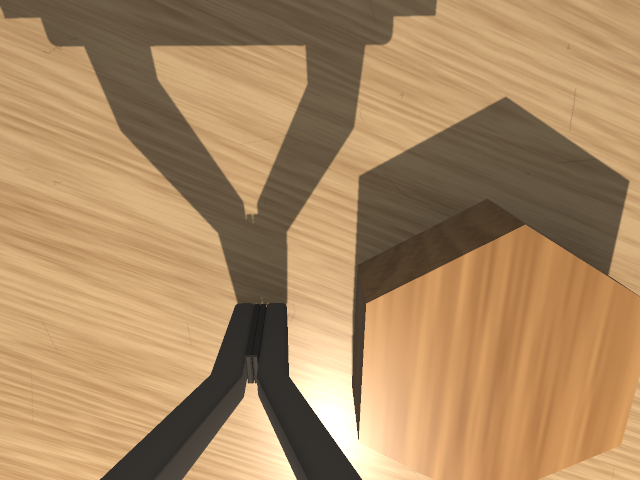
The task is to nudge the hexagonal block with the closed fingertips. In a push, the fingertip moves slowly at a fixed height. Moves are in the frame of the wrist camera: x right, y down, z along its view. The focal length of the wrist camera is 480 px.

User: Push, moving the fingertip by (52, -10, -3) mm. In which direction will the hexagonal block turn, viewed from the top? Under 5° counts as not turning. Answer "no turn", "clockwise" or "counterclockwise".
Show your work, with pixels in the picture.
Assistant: The push goes from (261, 316) to (431, 283).
In the picture, it goes mostly right.
The center of mass is at (484, 351). Projected to the push's height, it's at (476, 339).
The push's line passes above the center of mass.
Pushing right, above the center of mass, turns it clockwise.
Answer: clockwise

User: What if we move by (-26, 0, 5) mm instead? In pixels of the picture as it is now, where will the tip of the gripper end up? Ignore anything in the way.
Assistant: (182, 313)
